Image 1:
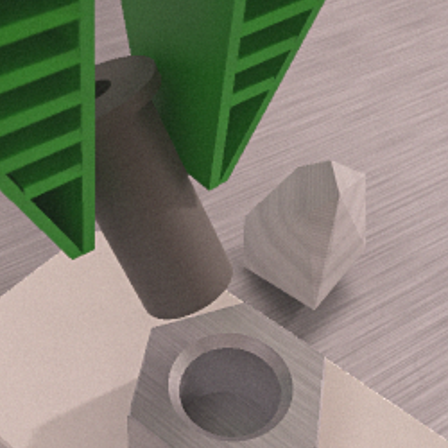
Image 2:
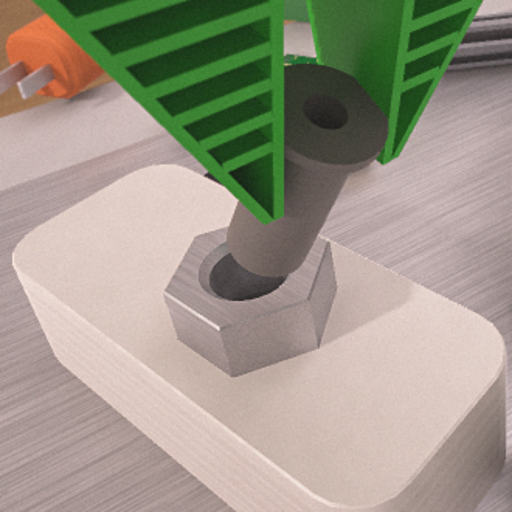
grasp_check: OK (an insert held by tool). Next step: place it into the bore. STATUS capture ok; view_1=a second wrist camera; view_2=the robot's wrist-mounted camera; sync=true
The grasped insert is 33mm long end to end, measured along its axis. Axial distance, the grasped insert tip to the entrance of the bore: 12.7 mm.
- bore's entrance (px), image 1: (230, 384)
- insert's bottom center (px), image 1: (187, 285)
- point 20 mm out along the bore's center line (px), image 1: (240, 301)
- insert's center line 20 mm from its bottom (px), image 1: (130, 176)
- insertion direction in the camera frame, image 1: [-0.07, 0.73, 0.68]
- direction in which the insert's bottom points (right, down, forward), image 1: [0.36, 0.81, 0.46]
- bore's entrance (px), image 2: (248, 265)
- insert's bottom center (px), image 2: (268, 240)
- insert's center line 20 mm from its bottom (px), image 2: (300, 169)
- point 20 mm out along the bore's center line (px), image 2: (227, 180)
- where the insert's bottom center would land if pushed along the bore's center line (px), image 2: (280, 294)
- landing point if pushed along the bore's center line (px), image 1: (185, 336)
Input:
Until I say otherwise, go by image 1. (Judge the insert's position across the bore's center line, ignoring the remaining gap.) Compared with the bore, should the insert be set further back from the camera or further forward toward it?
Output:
Further forward
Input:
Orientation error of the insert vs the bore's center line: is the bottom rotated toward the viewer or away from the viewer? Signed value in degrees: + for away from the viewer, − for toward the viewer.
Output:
-13
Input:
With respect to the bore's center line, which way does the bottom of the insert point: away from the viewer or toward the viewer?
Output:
toward
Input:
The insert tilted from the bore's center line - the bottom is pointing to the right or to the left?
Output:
right
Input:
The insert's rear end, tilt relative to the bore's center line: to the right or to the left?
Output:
left
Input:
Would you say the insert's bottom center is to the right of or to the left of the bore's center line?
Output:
left
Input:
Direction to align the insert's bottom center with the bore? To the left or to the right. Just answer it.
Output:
right
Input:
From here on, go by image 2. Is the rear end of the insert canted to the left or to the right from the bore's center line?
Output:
right
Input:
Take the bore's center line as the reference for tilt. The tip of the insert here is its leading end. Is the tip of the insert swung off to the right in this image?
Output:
No.
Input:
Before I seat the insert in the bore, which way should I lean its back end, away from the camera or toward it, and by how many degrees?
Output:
Away from the camera, by 21 degrees.
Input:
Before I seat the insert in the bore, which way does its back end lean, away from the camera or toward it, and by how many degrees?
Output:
Toward the camera, by 21 degrees.
